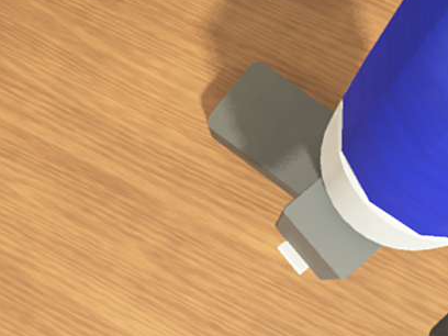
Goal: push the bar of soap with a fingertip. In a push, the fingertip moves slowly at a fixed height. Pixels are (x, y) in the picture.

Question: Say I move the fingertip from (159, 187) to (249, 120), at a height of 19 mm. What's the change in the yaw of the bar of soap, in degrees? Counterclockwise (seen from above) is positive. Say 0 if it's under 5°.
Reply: -21
